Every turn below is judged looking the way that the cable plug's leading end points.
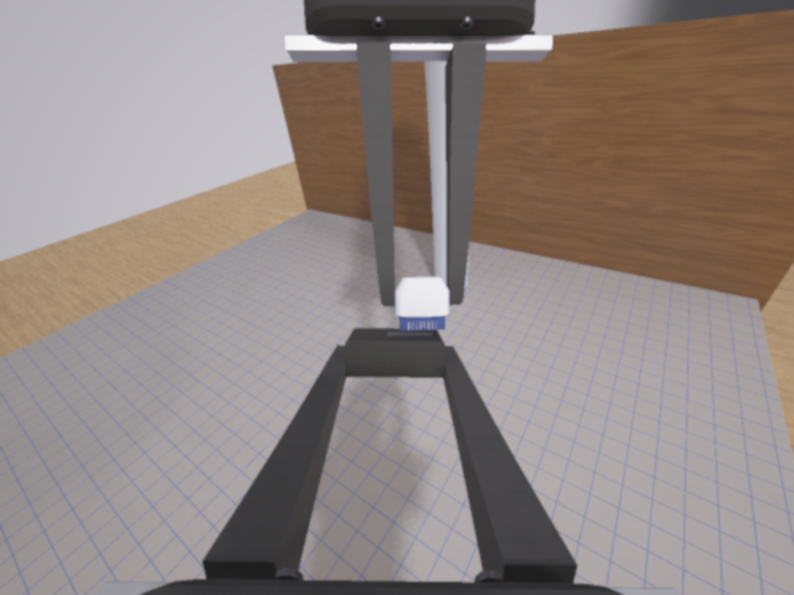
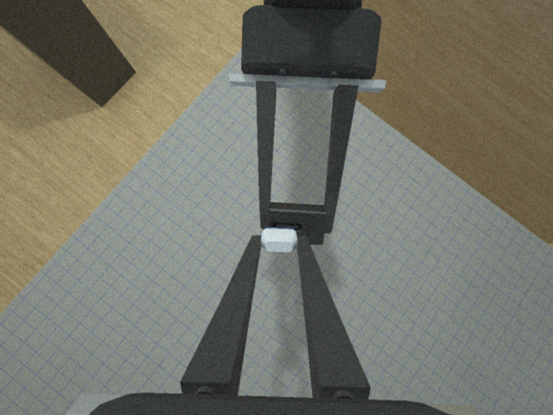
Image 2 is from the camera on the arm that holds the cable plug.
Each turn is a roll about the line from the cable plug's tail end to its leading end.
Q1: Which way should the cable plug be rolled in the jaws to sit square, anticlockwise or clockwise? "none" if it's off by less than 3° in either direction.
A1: none
